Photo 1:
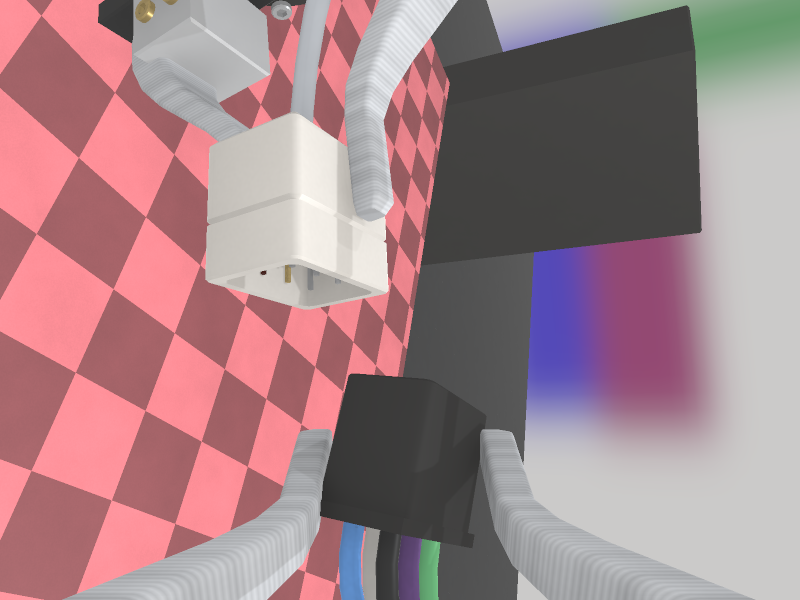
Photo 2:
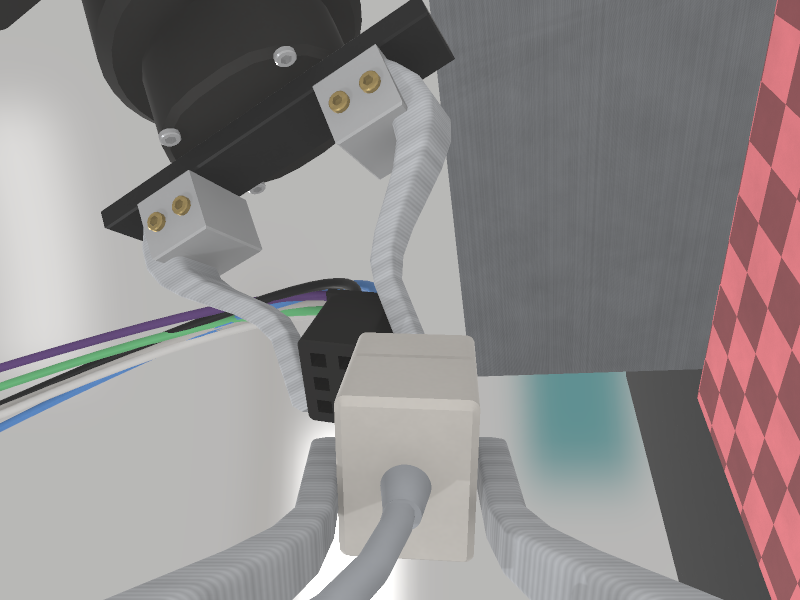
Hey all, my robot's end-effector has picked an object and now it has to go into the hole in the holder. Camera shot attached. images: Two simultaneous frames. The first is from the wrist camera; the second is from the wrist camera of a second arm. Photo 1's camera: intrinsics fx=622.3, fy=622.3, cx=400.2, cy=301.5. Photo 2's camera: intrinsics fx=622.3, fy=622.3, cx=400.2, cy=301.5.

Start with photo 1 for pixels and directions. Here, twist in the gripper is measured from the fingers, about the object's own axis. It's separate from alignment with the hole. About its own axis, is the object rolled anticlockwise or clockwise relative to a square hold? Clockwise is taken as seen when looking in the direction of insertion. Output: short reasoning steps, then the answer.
Across its leading end, its midline runs from [381, 391] to [463, 399]
Square in the fingers, that would run from [374, 385] to [467, 404]
So it's rolled about 30° anticlockwise
=> anticlockwise

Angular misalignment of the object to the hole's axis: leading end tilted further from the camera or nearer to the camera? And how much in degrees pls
4 deg further

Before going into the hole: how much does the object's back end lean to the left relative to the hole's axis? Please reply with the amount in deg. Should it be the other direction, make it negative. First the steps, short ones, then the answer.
Leading end at [420, 395]
20 mm back along its center line: [394, 530]
If it were straight, that would be at [428, 533]
The difference has a component of 35.2 px to the left
At about 6.91 px/mm, that's 35.2 / 6.91 = 5.1 mm
Its back end leans asin(5.1 / 20) = 15° that way, so its leading end points to the right
=> 15

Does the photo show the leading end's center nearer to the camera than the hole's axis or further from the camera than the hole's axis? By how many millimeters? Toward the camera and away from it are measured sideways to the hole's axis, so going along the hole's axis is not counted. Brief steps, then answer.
Photo 1: leading end at [420, 395], hole at [302, 287]
Photo 2: leading end at [335, 385], hole at [415, 402]
Let g be the gap along the axis, d the offset away from photo 1's camera, and s the offset to the right in photo 1
s ≈ 18.4 mm
In photo 1 it looks 16.6 mm out along the axis: 0.96 g + 0.28 d - 0.03 s = 16.6
In photo 2 it looks 1.4 mm out along the axis: 0.47 g - 0.68 d - 0.56 s = 1.4
Solving: g = 19.0 mm, d = -4.0 mm
=> 4.0 mm nearer

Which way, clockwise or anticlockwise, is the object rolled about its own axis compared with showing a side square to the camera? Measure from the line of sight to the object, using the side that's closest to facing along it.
anticlockwise

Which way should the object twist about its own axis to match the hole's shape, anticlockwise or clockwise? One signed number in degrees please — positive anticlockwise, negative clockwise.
1
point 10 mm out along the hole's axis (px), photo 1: [302, 347]
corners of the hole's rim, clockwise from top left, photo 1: [220, 281], [294, 262], [375, 292], [307, 307]
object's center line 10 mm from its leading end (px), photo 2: [350, 358]
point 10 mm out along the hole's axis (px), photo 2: [418, 377]
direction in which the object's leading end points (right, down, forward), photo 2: [-0.25, 0.49, -0.83]
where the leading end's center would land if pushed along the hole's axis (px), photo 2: [316, 433]
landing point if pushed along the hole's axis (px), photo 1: [414, 277]
